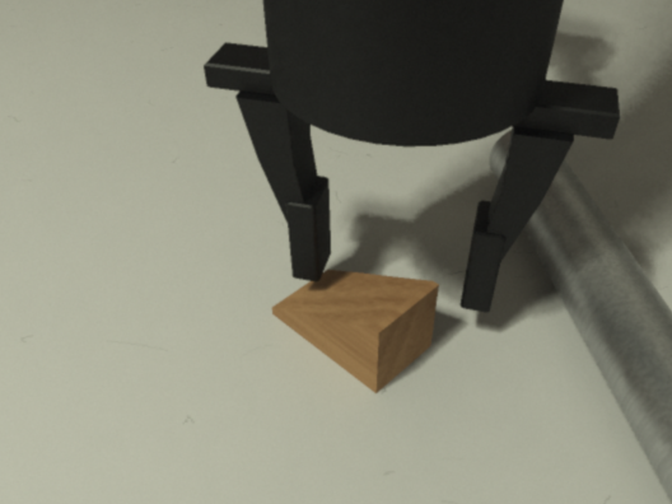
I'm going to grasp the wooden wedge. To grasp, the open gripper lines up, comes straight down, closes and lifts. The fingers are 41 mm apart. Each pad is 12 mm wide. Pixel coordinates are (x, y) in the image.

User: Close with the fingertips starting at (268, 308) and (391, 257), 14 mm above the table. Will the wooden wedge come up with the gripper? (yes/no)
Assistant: no
